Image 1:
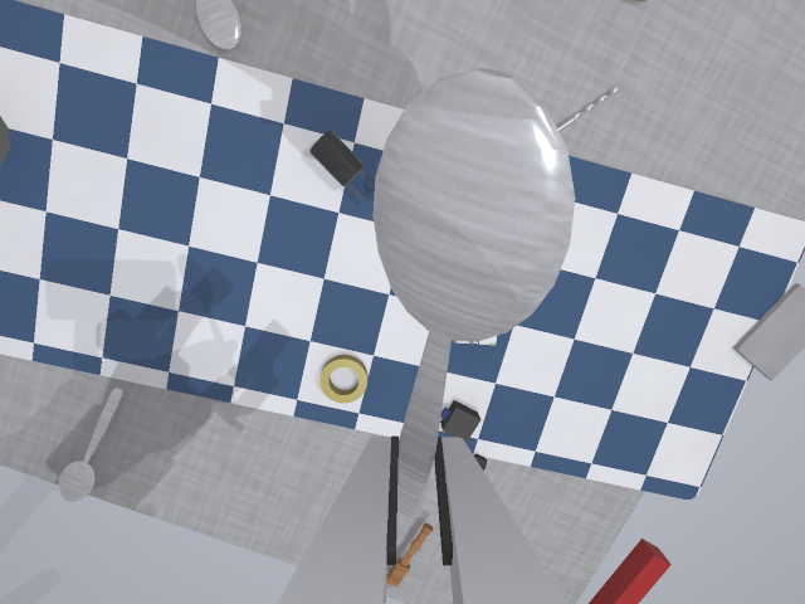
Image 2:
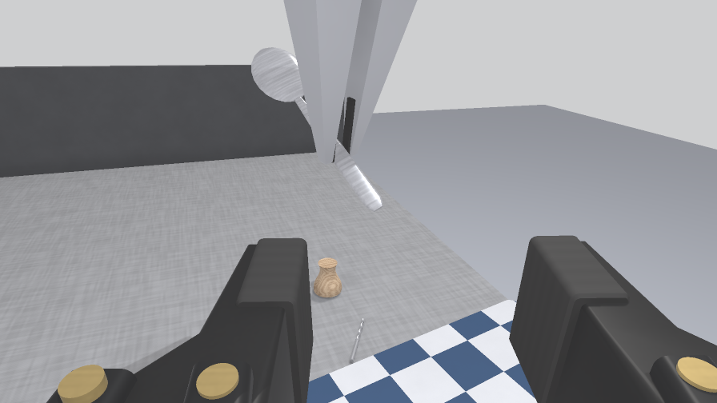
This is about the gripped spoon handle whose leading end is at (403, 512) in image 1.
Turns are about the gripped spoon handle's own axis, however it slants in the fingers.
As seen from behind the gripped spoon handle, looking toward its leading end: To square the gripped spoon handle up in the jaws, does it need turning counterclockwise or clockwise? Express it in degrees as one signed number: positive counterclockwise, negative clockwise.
27

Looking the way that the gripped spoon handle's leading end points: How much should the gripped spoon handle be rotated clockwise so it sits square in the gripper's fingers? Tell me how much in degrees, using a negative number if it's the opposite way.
-27

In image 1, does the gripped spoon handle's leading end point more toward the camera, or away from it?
away

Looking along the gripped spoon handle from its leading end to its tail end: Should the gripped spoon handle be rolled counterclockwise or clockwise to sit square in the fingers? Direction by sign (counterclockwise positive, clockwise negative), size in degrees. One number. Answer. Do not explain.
-27

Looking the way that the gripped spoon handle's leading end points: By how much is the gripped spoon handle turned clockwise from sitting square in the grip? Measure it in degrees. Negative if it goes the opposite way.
27
